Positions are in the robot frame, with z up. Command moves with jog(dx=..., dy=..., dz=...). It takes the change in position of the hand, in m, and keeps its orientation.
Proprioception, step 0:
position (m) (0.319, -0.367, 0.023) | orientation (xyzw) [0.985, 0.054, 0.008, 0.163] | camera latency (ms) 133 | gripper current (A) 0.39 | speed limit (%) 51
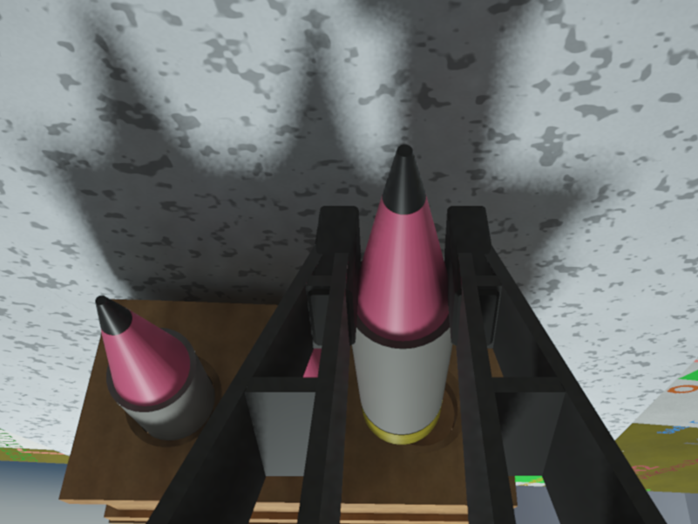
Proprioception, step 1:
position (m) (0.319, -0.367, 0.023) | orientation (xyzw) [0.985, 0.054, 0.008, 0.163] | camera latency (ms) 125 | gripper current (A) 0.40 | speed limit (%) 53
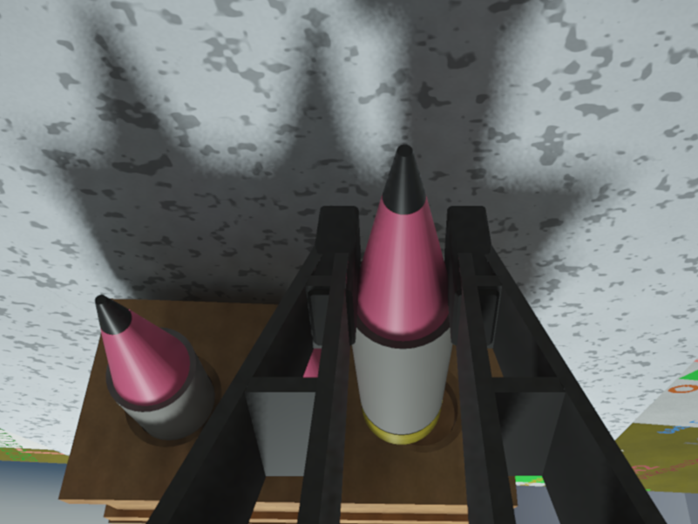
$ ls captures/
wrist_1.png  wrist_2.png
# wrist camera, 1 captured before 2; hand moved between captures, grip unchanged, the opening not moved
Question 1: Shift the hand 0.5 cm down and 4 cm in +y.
jog(dx=0.000, dy=0.040, dz=-0.005)
